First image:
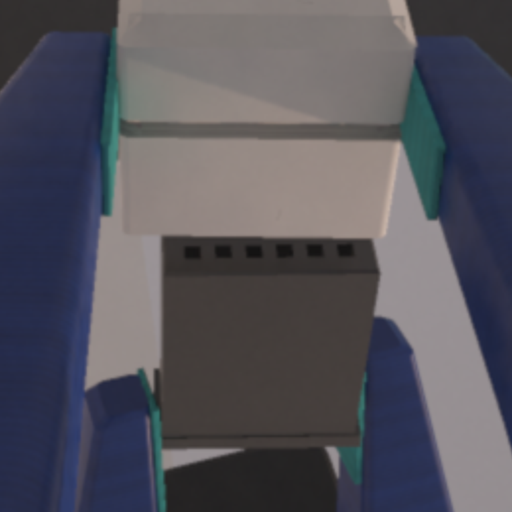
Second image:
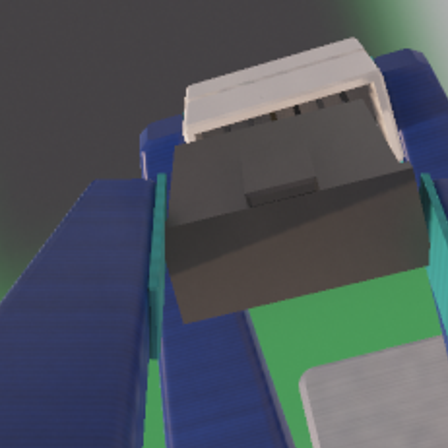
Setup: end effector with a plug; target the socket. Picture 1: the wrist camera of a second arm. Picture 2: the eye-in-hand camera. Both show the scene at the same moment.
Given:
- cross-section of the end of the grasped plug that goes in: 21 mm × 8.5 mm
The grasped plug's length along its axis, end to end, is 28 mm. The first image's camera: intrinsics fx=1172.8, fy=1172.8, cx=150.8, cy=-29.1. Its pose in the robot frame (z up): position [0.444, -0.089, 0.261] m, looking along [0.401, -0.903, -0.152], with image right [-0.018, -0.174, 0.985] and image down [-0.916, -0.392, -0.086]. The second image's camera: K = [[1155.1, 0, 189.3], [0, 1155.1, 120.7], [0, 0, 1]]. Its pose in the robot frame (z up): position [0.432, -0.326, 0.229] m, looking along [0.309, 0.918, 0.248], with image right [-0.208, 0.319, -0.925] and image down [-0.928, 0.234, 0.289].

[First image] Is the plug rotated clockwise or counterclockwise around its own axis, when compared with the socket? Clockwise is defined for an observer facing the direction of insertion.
Clockwise
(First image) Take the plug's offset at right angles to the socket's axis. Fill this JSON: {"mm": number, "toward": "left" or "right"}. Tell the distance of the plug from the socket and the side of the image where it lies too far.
{"mm": 2, "toward": "right"}
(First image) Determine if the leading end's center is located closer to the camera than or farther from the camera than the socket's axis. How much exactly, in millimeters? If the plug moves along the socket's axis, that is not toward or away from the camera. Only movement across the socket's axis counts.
Farther, 1 mm
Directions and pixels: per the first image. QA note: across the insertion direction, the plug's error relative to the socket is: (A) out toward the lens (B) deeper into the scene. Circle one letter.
B
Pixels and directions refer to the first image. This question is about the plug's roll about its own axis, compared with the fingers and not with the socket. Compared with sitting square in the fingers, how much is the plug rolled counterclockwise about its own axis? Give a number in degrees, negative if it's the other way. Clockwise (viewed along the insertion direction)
+14
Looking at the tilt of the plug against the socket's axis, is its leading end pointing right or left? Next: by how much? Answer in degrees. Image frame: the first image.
0°
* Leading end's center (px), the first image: (267, 239)
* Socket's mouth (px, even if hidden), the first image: (250, 193)
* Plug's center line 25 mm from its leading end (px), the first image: (255, 394)
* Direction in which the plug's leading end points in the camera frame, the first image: [0.00, -0.82, -0.57]
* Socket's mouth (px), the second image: (293, 144)
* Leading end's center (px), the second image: (277, 157)
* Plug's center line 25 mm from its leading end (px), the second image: (293, 234)
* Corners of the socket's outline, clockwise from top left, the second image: (194, 134), (373, 82), (393, 155), (216, 205)
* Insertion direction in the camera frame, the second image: [0.01, -0.24, 0.97]
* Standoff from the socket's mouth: 8 mm
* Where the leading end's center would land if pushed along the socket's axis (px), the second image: (273, 139)
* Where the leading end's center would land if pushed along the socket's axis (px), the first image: (272, 184)
